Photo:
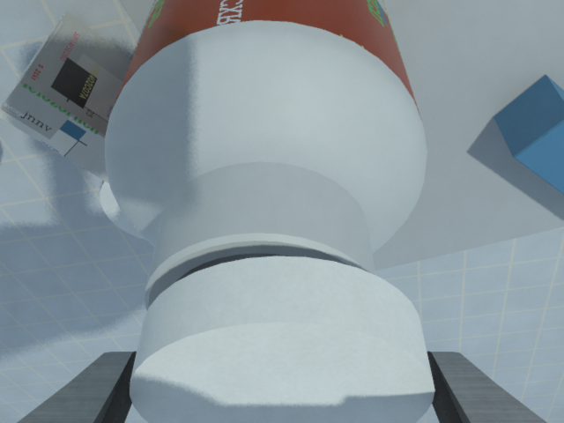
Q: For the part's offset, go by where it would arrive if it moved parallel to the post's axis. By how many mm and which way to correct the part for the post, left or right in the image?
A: 4.0 mm left
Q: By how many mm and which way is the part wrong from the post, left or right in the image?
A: 4.0 mm right
